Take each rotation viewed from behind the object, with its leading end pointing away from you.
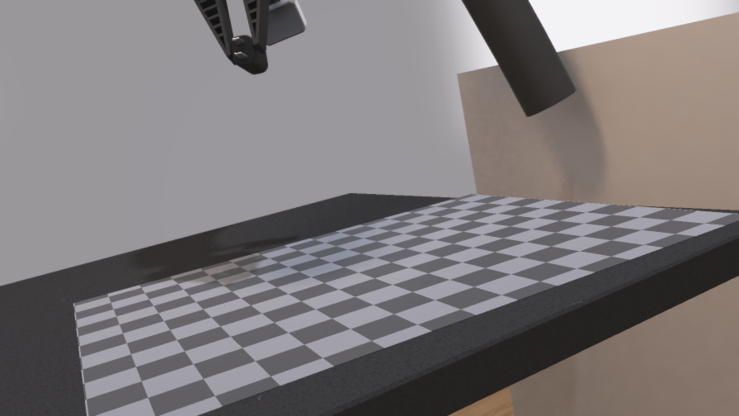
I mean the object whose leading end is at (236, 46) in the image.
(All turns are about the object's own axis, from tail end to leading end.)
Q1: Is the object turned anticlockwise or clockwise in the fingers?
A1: anticlockwise
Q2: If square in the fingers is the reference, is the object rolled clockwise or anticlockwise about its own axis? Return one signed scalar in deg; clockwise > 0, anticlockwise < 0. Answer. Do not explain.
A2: -9
